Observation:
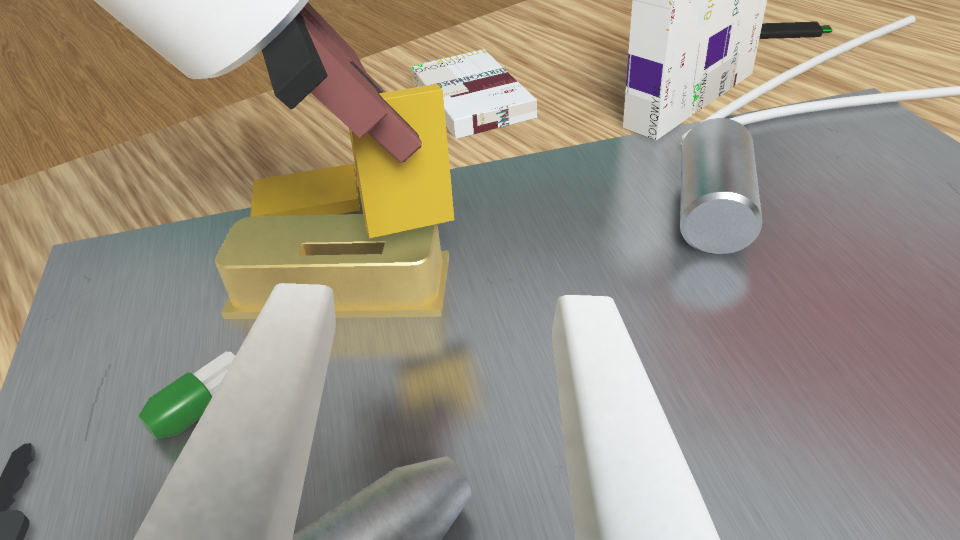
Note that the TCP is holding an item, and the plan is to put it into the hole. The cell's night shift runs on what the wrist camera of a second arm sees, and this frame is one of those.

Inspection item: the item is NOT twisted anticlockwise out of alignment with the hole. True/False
False

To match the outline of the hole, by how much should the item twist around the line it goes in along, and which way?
Clockwise, 22.4°.

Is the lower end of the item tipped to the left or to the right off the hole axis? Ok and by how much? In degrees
left, 2.2°

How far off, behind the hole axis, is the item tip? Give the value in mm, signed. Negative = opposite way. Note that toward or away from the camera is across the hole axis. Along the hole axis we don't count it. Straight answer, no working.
-8.0

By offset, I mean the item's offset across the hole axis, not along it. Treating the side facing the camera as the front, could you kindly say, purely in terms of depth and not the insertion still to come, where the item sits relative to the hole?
In front of it

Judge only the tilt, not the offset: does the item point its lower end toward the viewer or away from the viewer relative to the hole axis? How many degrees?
toward, 7.5°

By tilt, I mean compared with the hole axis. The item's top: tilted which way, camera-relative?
Away from the camera.
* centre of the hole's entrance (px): [341, 248]
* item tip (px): [410, 225]
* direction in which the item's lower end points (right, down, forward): [0.06, 0.84, 0.55]
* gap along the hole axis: 10.3 mm
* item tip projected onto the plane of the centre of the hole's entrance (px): [413, 246]
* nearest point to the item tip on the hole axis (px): [336, 227]
